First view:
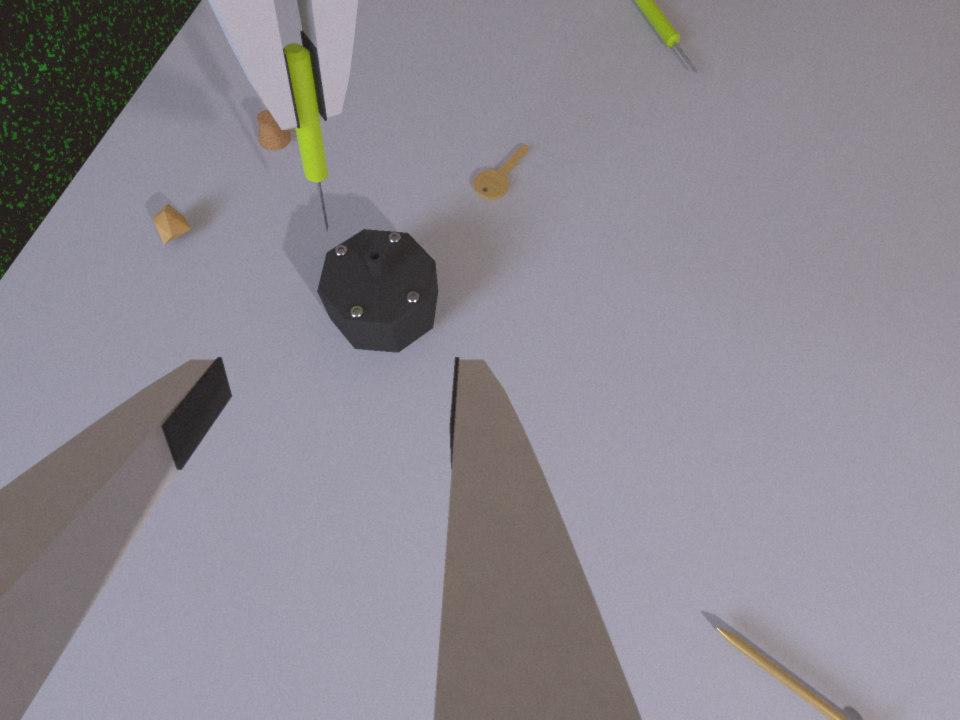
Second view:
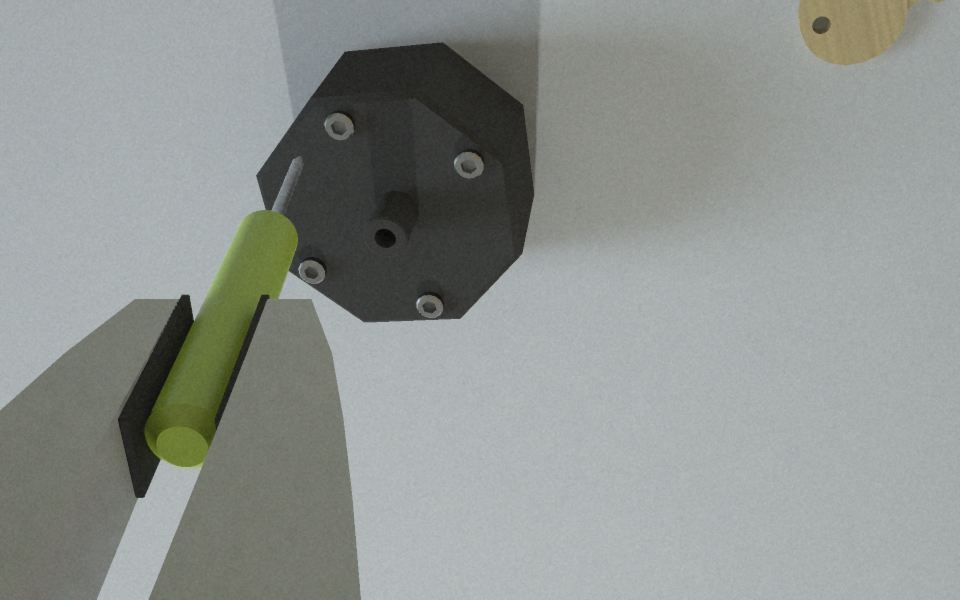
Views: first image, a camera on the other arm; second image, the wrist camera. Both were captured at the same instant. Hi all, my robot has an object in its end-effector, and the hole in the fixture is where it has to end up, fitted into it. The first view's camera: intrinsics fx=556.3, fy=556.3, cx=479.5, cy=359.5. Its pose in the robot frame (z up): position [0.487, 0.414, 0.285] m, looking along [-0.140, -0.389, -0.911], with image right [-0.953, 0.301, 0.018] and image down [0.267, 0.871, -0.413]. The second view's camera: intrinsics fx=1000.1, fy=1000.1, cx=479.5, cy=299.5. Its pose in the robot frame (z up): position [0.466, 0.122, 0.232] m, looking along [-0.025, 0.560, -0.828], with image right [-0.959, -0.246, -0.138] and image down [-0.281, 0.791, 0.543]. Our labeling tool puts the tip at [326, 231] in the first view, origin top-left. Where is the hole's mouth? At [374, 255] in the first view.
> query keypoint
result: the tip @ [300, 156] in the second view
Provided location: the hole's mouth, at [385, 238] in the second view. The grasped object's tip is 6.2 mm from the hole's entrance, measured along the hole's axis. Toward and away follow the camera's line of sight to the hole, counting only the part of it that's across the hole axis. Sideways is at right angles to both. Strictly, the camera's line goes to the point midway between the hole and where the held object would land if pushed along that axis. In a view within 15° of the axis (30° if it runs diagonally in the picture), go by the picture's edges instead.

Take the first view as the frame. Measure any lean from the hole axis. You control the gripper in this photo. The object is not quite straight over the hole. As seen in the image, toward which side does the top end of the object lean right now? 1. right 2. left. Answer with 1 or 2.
1

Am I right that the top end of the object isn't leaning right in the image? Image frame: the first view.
No

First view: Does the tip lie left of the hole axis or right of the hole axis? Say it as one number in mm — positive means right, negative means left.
-19

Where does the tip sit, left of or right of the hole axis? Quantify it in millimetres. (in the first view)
left, 19 mm

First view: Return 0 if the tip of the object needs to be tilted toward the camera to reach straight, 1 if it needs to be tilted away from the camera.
1

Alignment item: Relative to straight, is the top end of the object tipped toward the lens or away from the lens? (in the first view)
The top end is tipped 5° away from the lens.

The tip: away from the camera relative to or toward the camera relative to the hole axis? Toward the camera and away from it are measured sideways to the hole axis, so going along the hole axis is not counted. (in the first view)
away

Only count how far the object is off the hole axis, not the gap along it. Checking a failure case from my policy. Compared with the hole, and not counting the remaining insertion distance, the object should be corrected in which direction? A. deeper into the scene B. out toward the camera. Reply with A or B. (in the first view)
B
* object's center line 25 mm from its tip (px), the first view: [320, 193]
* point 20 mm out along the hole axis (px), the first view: [368, 231]
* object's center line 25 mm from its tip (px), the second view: [279, 208]
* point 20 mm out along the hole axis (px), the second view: [364, 286]
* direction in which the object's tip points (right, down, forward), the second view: [0.00, -0.50, 0.86]
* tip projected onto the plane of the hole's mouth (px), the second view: [309, 144]
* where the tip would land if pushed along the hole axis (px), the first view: [329, 238]

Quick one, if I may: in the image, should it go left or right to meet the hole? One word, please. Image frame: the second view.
right

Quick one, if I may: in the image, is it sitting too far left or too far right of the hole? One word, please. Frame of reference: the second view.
left
